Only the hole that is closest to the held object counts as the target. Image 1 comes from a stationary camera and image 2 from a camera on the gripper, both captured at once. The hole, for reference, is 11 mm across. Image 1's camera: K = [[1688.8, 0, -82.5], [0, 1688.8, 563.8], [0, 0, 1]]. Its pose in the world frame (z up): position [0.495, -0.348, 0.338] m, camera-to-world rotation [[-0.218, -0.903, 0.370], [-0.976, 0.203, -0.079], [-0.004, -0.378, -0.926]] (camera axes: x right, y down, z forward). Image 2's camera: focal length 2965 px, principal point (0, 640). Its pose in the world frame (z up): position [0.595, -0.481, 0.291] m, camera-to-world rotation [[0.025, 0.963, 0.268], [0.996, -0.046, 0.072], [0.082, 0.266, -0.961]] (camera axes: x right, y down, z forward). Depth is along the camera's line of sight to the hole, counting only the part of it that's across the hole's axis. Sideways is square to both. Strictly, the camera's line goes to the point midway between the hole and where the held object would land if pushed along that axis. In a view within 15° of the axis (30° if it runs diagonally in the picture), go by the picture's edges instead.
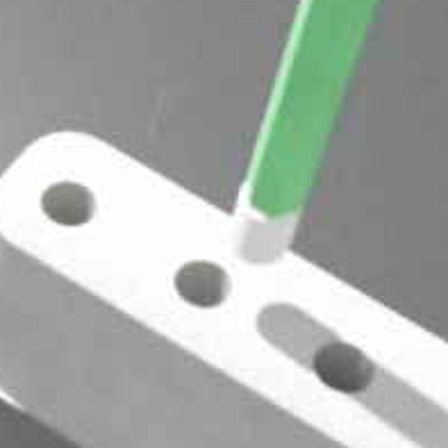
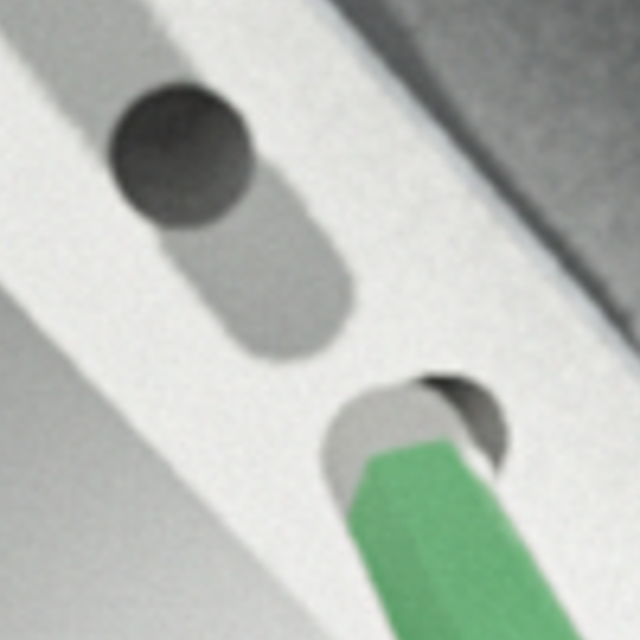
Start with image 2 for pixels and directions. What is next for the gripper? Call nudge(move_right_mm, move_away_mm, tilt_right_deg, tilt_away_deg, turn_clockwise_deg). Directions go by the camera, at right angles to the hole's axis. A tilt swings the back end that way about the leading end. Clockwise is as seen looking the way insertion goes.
nudge(3.4, 5.6, 0, -2, 0)
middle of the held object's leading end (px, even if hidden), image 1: (256, 245)
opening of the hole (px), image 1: (203, 283)
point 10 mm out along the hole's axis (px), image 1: (215, 249)
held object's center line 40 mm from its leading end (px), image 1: (313, 76)
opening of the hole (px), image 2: (438, 441)
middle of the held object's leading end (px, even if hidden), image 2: (389, 449)
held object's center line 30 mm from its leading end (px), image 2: (464, 594)
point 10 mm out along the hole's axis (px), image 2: (460, 478)
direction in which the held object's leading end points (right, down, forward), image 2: [-0.03, -0.35, 0.94]
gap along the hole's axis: 13.9 mm
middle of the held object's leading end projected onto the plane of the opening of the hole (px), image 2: (364, 399)
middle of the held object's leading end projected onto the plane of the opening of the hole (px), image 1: (238, 294)
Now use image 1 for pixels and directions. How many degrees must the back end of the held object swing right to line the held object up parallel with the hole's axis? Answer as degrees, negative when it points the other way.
1
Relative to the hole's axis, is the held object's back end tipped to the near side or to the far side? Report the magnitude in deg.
far side, 1°
